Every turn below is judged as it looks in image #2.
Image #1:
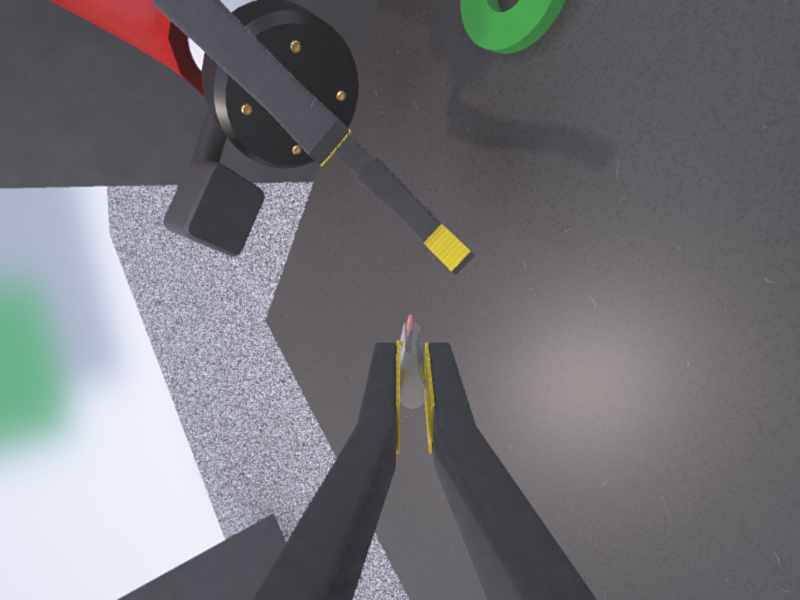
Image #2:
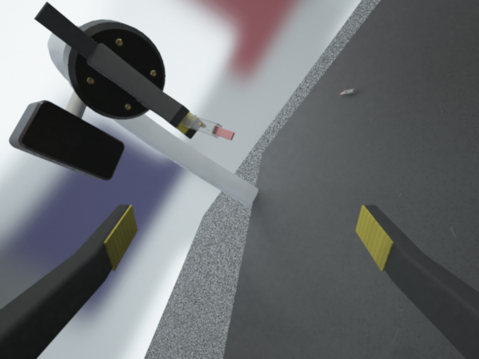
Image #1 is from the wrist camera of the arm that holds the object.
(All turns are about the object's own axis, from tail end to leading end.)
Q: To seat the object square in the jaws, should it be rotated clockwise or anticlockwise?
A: clockwise
